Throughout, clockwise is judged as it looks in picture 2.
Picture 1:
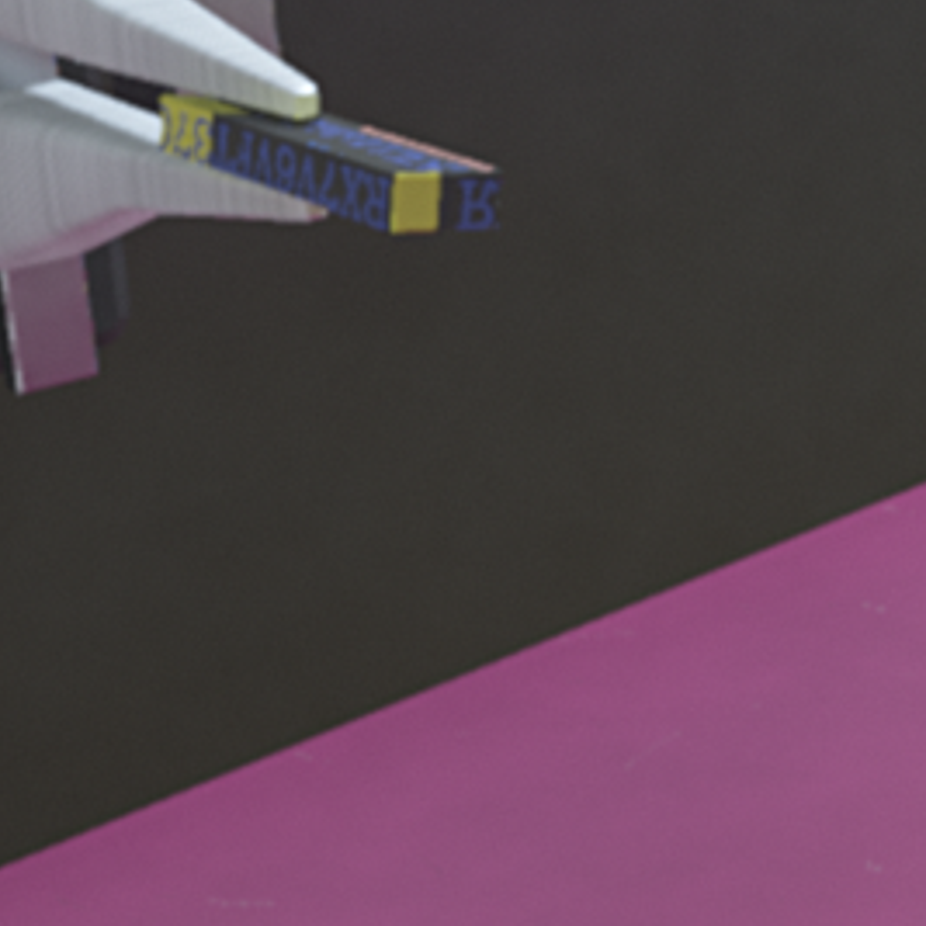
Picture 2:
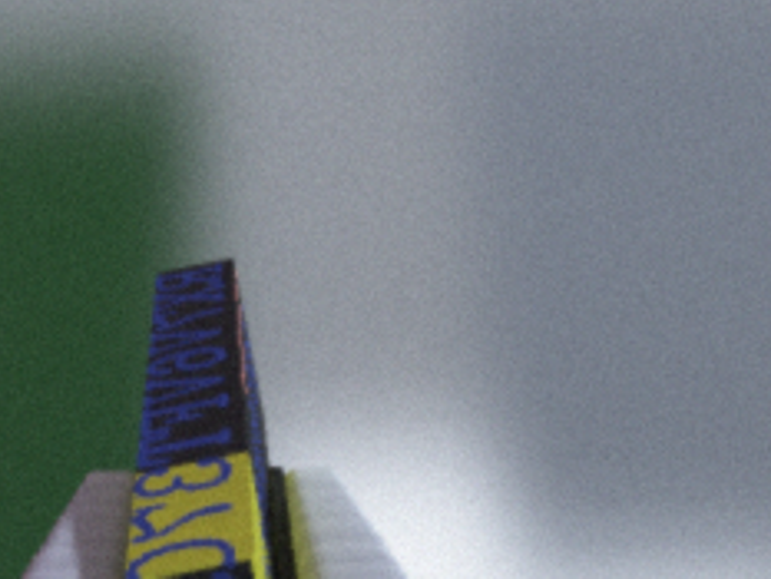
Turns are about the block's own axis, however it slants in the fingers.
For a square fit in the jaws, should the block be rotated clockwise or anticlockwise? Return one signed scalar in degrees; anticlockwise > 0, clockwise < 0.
-10
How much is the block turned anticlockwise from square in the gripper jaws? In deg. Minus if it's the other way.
10
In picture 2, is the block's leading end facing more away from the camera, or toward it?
away
